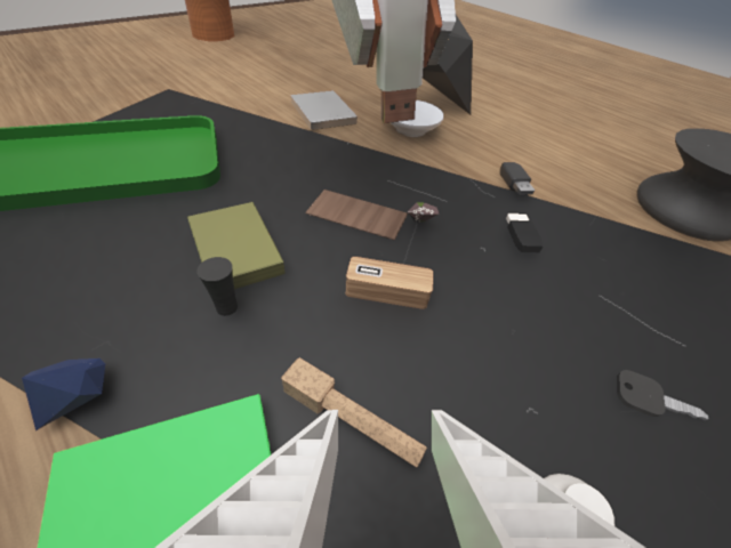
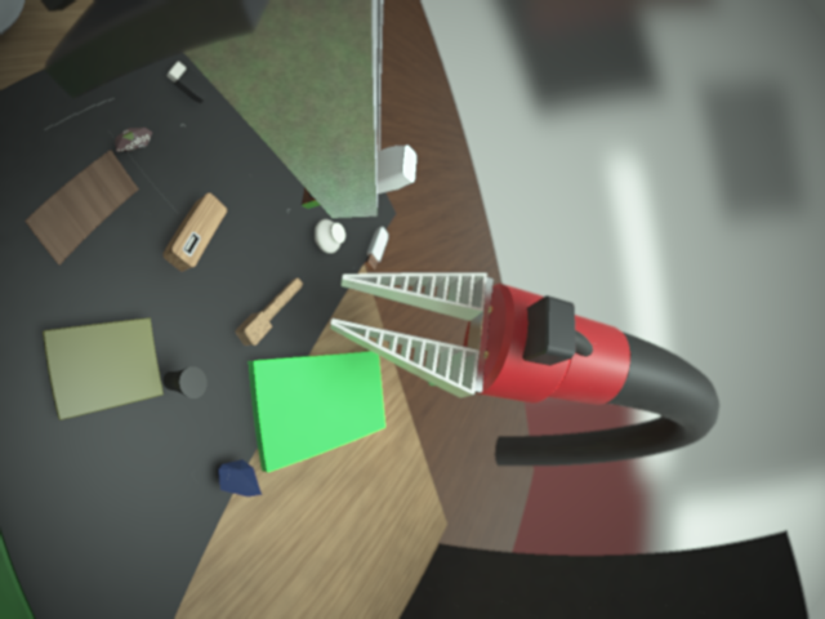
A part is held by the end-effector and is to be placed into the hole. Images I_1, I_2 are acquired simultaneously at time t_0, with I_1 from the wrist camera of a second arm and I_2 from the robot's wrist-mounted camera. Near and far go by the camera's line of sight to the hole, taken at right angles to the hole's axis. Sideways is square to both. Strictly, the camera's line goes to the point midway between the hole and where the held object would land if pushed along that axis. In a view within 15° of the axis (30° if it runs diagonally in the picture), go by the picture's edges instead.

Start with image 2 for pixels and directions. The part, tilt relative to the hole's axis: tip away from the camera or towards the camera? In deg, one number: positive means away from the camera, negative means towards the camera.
5
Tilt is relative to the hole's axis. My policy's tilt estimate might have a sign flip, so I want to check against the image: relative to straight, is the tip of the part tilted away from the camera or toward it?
The tip is tilted away from the camera.
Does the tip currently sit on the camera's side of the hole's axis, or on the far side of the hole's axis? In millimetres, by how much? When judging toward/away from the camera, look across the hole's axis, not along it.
7.3 mm to the far side
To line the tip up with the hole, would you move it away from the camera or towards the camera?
towards
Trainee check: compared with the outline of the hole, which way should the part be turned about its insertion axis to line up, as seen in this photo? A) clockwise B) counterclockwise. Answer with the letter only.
A
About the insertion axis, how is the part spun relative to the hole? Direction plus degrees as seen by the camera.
CCW 21°
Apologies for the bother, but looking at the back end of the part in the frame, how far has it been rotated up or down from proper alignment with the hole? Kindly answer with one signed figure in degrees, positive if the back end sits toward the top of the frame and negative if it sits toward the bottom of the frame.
-3°
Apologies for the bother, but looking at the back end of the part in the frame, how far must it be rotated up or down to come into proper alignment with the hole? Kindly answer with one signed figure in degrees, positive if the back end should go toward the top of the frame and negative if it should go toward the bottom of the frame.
+3°
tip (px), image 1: (397, 119)
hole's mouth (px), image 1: (369, 270)
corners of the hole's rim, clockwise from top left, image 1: (358, 265), (380, 269), (379, 275), (357, 272)
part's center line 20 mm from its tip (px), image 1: (399, 60)
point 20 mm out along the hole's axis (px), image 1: (372, 244)
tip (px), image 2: (306, 194)
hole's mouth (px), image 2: (191, 243)
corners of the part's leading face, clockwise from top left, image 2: (305, 180), (312, 184), (308, 209), (300, 205)
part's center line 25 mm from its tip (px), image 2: (350, 180)
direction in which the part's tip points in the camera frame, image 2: [-0.85, 0.03, 0.52]
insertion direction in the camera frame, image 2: [-0.87, 0.12, 0.47]
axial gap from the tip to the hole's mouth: 89.6 mm
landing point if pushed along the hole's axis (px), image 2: (203, 244)
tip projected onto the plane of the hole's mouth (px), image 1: (375, 280)
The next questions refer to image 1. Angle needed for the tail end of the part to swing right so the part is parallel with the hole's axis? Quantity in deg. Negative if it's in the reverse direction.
6
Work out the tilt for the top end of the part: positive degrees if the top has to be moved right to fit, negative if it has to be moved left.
+6°
